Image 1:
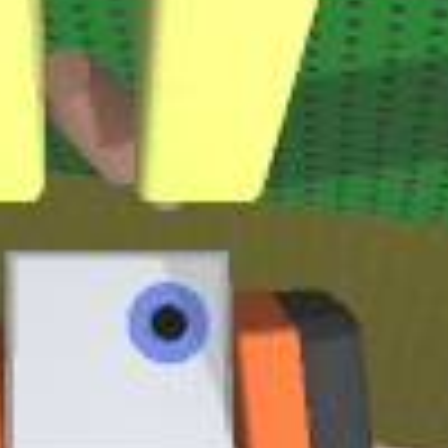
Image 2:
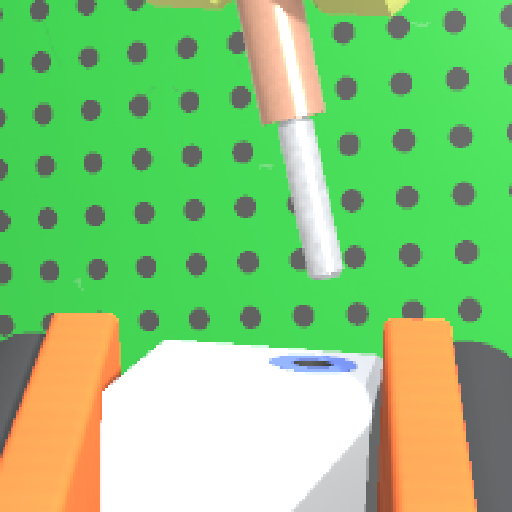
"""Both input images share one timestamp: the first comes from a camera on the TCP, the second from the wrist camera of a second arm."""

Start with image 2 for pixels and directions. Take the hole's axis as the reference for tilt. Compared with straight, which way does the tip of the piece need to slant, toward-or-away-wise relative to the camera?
Away from the camera
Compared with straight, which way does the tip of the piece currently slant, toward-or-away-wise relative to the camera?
Toward the camera
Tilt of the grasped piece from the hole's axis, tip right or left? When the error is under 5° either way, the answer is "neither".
right
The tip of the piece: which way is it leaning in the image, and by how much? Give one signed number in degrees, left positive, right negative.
-15°
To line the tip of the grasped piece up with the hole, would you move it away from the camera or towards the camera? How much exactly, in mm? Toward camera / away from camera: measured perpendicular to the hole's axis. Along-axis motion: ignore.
towards, 12.8 mm
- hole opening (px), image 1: [168, 323]
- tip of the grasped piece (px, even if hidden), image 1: [167, 194]
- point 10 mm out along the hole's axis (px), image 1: [172, 306]
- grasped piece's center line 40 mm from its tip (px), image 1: [68, 79]
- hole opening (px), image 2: [313, 363]
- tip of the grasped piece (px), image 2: [327, 277]
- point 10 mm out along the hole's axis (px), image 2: [318, 266]
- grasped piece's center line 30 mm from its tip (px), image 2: [271, 11]
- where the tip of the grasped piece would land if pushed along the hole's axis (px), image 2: [323, 341]
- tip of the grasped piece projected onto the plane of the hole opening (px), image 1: [164, 210]
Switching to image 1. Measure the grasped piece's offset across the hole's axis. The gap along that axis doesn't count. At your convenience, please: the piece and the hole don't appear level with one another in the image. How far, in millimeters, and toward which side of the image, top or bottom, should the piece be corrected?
Toward the bottom, 12.8 mm
